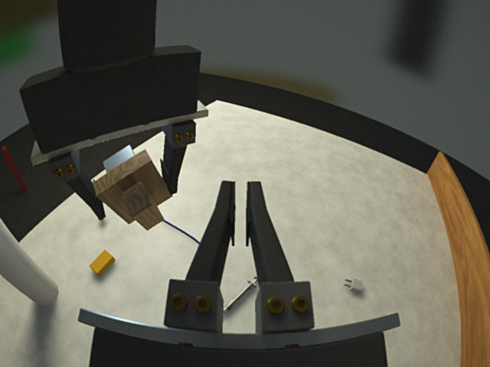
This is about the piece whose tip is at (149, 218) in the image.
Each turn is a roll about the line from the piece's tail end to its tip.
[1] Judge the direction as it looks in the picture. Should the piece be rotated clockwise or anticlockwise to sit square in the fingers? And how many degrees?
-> clockwise, 17°
